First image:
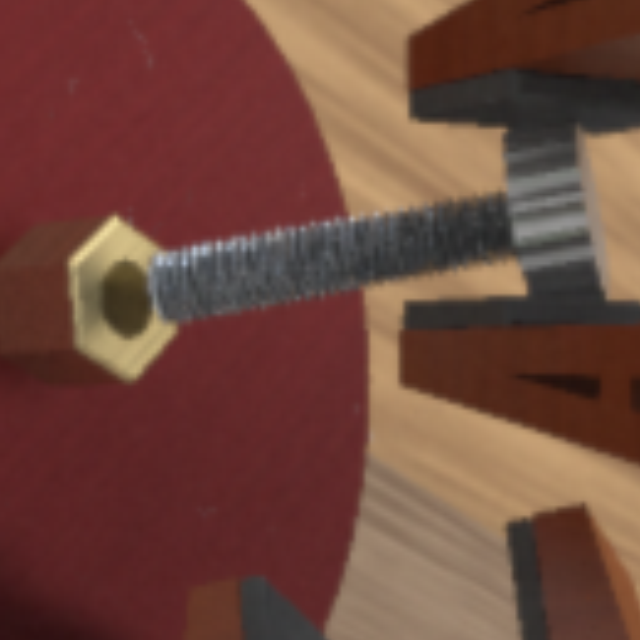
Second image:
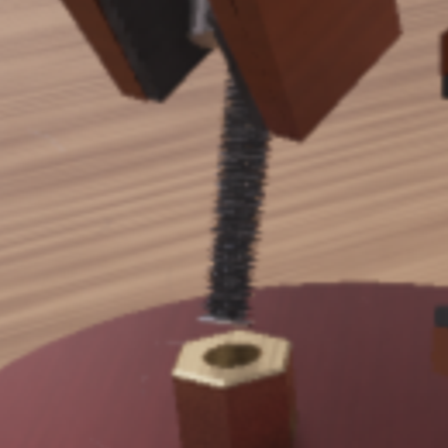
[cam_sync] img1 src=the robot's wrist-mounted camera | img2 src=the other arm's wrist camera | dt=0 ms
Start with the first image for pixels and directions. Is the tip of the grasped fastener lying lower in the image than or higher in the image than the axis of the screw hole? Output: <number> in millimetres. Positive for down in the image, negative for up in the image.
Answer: -0.6

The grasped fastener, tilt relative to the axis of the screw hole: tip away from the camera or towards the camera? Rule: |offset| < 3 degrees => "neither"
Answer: towards
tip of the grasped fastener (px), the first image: (159, 290)
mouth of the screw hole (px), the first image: (127, 299)
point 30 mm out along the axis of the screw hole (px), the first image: (434, 275)
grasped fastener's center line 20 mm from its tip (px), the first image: (402, 244)
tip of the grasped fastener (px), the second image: (225, 324)
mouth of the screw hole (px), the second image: (232, 355)
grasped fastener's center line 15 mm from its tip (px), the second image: (241, 182)
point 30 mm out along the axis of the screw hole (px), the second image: (205, 78)
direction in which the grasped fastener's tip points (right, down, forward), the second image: [-0.11, 0.99, 0.01]
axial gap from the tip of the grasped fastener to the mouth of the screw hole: 3.5 mm
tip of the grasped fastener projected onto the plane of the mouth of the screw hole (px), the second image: (228, 353)
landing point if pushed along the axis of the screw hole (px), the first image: (127, 292)

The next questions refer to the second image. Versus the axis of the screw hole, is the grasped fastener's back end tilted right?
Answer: yes

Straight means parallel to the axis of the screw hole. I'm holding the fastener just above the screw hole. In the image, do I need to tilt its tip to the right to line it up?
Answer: Yes
